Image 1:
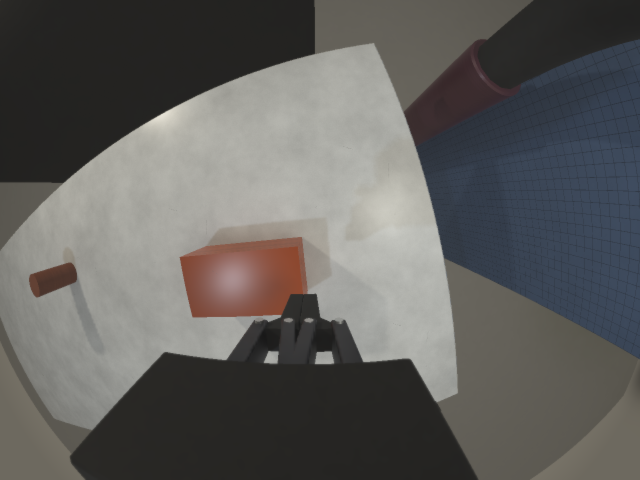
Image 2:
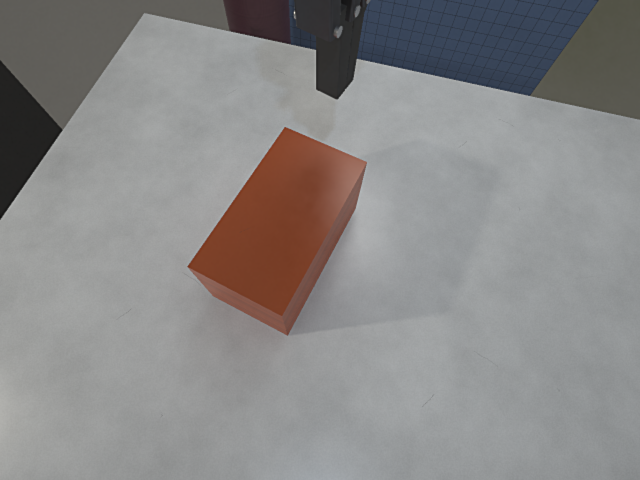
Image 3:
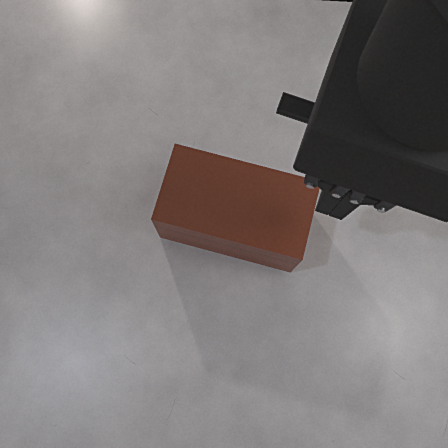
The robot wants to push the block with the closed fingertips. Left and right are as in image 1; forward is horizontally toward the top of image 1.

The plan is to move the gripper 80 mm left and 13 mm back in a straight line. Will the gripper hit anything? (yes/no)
no
